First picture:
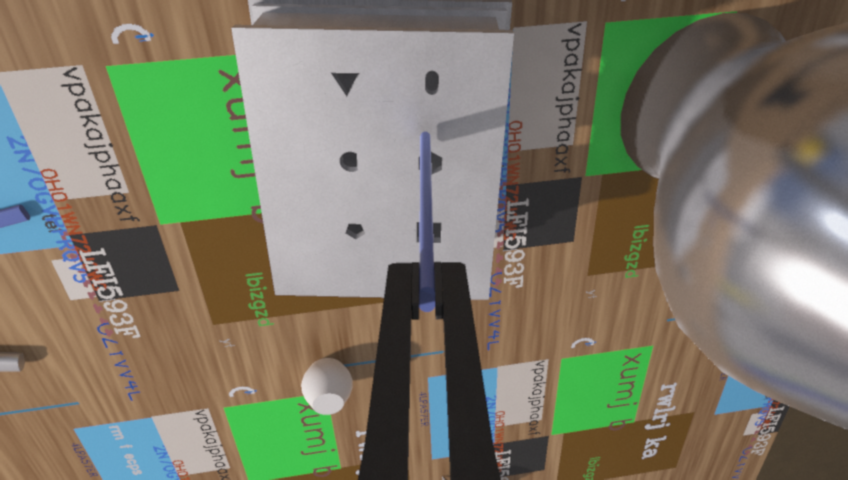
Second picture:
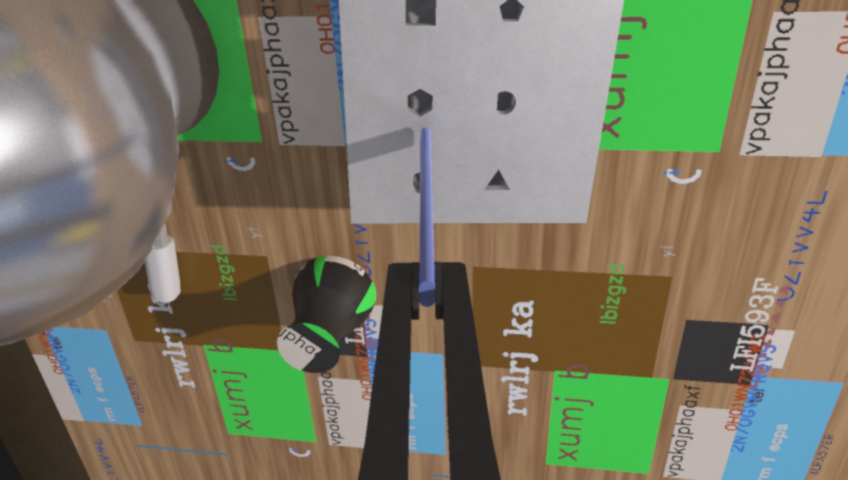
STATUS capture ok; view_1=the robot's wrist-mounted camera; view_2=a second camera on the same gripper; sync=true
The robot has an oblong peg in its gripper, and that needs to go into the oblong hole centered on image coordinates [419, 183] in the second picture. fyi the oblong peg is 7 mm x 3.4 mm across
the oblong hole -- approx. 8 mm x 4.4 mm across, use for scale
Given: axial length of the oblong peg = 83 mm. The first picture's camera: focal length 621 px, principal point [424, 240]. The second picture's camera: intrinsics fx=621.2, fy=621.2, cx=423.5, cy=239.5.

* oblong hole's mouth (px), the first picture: [432, 82]
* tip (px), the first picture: [425, 141]
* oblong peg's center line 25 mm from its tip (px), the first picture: [425, 176]
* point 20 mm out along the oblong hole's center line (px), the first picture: [431, 108]
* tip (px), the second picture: [425, 137]
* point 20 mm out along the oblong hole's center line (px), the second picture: [420, 210]
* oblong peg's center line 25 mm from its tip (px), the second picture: [425, 172]
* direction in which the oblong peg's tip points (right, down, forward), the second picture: [0.00, -0.55, 0.84]
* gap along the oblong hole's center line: 4.1 mm
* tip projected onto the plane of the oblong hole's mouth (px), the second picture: [425, 132]
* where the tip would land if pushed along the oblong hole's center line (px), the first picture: [425, 136]
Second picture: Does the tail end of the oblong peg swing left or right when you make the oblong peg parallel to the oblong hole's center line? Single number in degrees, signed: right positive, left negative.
1
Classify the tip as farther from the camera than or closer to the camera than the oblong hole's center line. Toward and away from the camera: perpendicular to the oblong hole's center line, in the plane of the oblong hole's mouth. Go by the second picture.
closer
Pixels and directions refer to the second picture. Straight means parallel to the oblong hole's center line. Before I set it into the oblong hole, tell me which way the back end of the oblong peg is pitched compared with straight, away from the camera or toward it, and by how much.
Away from the camera by 2°
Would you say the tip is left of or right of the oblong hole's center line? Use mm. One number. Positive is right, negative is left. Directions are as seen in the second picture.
3.0
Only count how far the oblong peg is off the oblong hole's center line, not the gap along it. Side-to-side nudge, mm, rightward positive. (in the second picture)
-3.0 mm
